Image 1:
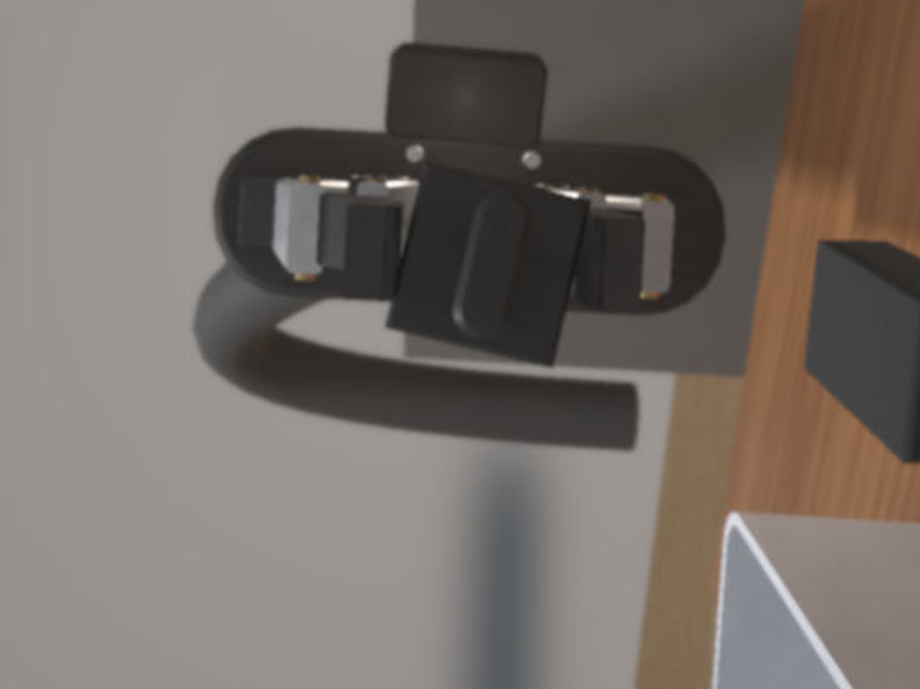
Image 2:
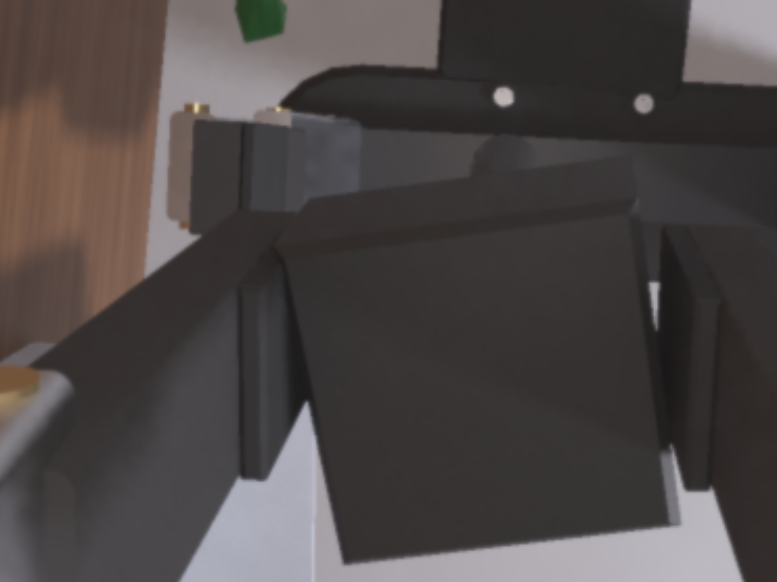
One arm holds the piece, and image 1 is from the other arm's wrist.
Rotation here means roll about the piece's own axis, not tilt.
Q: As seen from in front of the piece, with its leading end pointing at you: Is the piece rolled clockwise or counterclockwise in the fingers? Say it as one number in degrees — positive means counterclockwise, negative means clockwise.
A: -10

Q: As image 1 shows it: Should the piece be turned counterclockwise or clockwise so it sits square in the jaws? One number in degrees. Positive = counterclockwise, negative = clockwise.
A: 10

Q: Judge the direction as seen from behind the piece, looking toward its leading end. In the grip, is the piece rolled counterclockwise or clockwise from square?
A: counterclockwise

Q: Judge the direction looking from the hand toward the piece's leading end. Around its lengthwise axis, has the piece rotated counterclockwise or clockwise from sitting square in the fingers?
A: counterclockwise
